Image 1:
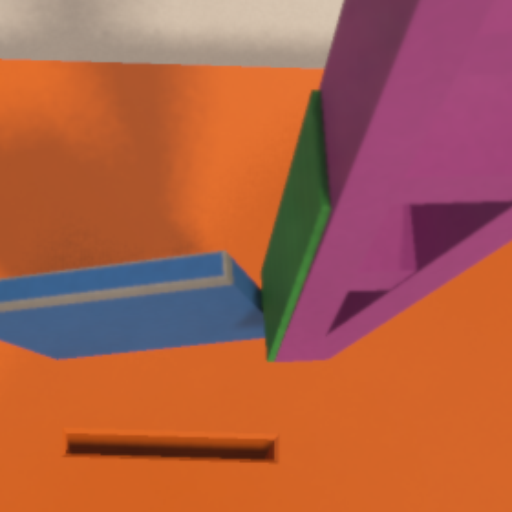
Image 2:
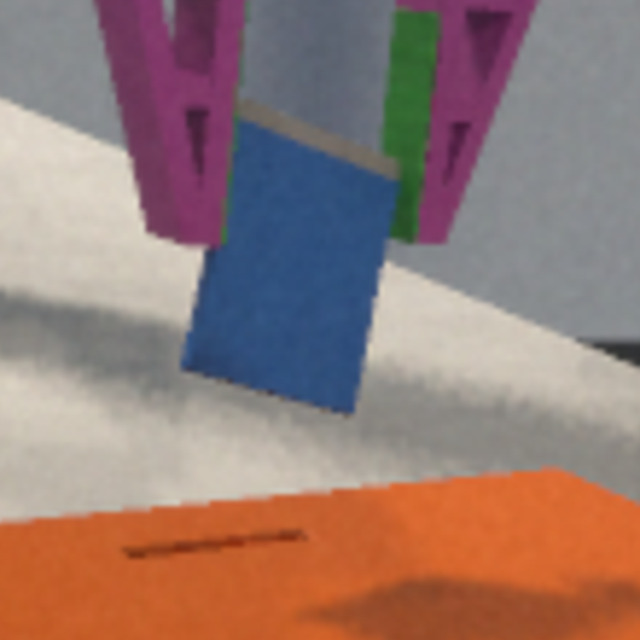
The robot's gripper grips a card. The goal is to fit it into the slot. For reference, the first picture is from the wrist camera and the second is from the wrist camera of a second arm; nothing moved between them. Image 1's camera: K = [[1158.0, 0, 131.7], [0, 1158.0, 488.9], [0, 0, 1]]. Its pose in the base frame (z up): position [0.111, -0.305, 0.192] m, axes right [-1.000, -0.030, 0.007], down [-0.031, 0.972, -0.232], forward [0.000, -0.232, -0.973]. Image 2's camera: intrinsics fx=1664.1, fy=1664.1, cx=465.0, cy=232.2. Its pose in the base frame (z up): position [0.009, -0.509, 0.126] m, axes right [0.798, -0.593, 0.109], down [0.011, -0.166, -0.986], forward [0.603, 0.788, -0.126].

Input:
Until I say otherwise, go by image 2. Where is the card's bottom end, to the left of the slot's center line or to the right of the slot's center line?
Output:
right

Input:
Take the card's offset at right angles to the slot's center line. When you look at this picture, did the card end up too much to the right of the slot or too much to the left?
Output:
right

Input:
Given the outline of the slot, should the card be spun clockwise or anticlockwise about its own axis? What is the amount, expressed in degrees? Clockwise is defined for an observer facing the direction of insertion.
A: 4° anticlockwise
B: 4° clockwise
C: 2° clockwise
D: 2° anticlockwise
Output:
B

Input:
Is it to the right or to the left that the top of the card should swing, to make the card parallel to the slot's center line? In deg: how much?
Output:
6° left

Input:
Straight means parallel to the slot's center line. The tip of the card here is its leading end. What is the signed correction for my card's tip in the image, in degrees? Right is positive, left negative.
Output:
6°

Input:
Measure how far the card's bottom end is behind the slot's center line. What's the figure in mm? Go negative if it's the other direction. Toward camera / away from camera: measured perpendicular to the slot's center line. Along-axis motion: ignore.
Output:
-4.4

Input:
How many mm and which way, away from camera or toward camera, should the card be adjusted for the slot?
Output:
4.4 mm away from the camera.

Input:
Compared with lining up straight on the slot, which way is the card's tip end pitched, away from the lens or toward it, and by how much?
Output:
Toward the lens, 19°

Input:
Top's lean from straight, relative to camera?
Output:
19° away from the camera.
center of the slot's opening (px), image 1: (170, 445)
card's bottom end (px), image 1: (168, 338)
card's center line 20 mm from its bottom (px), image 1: (113, 307)
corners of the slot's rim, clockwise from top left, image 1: (66, 431), (274, 438), (274, 459), (65, 452)
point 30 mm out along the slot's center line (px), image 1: (183, 357)
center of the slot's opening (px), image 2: (221, 542)
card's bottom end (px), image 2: (269, 393)
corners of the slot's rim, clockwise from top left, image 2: (122, 550), (303, 529), (314, 535), (132, 556)
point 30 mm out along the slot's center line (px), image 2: (244, 296)
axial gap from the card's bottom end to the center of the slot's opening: 19.7 mm
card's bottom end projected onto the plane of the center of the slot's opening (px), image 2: (253, 557)
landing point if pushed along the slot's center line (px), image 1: (162, 398)
